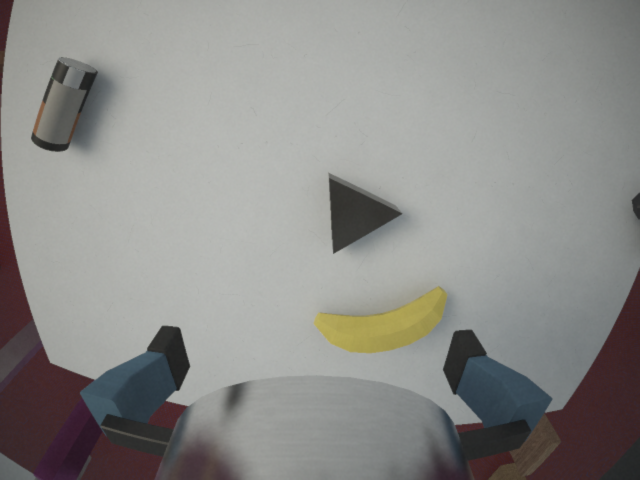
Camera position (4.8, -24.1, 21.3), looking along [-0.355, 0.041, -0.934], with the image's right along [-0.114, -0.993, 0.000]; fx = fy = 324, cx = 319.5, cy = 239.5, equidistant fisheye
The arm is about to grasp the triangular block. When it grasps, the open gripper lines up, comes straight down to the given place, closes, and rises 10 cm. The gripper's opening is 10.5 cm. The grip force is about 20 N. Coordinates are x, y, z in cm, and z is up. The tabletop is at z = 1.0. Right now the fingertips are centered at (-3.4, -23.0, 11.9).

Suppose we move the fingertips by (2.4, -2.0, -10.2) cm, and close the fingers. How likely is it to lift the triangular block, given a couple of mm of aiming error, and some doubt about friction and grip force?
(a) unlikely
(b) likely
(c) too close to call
b

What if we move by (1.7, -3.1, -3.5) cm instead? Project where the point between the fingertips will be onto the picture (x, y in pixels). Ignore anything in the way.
(381, 267)

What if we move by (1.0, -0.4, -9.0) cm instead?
(321, 243)
